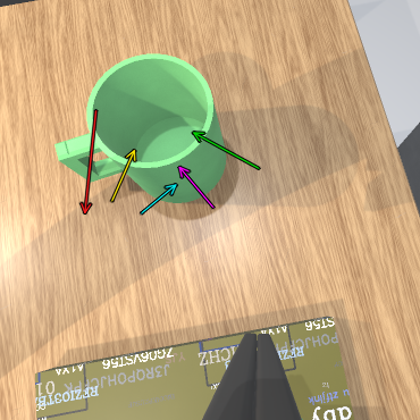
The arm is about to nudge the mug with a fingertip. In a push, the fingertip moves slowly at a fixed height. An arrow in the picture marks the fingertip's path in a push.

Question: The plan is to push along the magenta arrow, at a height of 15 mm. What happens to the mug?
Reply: It slides along with almost no turn.
